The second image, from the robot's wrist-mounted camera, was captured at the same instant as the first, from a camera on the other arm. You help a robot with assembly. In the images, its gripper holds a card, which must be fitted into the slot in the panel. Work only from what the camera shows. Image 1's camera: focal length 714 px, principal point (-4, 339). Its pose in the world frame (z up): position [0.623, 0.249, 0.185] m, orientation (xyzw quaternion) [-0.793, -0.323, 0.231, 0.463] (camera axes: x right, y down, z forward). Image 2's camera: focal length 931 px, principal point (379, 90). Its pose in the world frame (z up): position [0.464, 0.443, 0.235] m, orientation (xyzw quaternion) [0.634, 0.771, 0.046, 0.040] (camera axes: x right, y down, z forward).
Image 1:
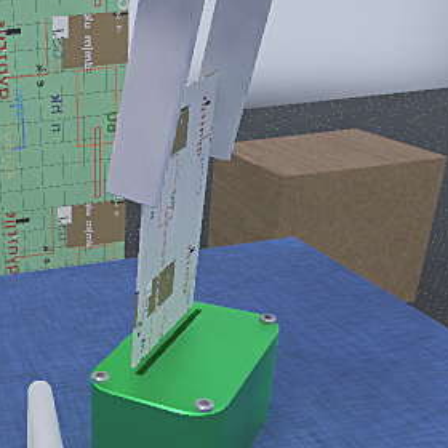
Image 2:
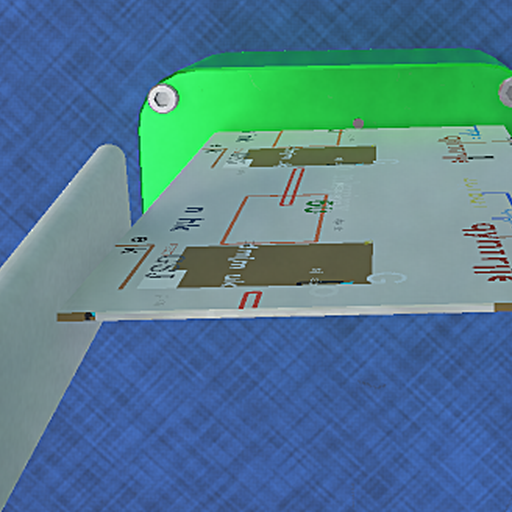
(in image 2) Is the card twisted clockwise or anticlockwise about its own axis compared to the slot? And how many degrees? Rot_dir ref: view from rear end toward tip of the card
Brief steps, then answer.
Across its tip, its midline runs from (222, 134) to (496, 127)
Matched to the slot, that would run from (222, 133) to (496, 128)
So it's rolled about 0°
So: 0°

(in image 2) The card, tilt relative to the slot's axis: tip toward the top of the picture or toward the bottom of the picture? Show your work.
Tip at (359, 130)
50 mm back along its center line: (349, 206)
If it were straight, that would be at (349, 192)
The difference has a component of 14.1 px toward the bottom of the picture
At about 7.3 px/mm, that's 14.1 / 7.3 = 1.9 mm
Its rear end leans asin(1.9 / 50) = 2° that way, so its tip points toward the top of the picture
So: Up

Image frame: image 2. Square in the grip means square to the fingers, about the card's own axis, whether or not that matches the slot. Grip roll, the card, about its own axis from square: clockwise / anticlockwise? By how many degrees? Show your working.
Across its tip, its midline runs from (222, 134) to (496, 127)
Square in the fingers, that would run from (222, 130) to (496, 131)
So it's rolled about 1° anticlockwise
So: 1° anticlockwise

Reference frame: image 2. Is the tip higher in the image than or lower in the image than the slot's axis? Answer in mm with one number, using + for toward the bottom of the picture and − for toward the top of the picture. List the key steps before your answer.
Tip at (359, 130), slot at (358, 144)
Gap along the axis ≈ 1.2 mm
Pushed straight in, it lands at (359, 129)
Its miss has a component of 14.9 px toward the top of the picture
Scale that way ≈ 5.23 px/mm
Offset = 14.9 / 5.23 = 2.8 mm
So: -2.8
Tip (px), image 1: (164, 334)
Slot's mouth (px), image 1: (171, 339)
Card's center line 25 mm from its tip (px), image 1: (169, 270)
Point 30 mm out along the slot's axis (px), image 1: (175, 261)
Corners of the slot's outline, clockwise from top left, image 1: (196, 308), (202, 310), (142, 375), (134, 373)
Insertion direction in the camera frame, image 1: [0.07, 0.88, 0.47]
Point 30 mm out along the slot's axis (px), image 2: (354, 179)
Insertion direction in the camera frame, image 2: [0.00, -0.12, 0.99]
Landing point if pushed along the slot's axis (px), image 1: (164, 337)

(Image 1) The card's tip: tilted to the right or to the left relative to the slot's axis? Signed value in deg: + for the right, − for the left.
-2

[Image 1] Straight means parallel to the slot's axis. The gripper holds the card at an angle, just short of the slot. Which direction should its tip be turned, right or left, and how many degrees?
Right, 2 degrees

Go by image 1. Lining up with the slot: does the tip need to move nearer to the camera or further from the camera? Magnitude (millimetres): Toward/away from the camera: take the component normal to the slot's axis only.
1.2 mm nearer

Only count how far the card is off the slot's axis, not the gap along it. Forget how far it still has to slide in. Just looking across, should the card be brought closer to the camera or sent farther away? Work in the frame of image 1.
closer
